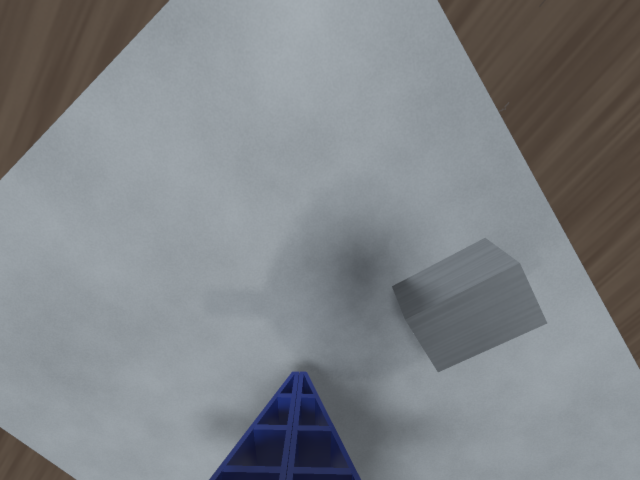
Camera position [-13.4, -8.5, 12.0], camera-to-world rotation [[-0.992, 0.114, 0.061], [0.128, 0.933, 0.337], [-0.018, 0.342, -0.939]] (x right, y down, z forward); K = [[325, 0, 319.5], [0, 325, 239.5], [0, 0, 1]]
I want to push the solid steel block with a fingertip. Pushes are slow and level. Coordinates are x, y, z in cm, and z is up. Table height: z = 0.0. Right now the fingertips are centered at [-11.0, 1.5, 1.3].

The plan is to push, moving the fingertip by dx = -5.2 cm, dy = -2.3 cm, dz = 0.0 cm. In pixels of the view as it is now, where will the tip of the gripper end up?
[424, 322]

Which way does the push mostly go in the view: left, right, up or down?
right

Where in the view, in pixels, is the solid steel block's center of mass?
[462, 303]

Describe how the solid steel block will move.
It slides along with almost no turn.
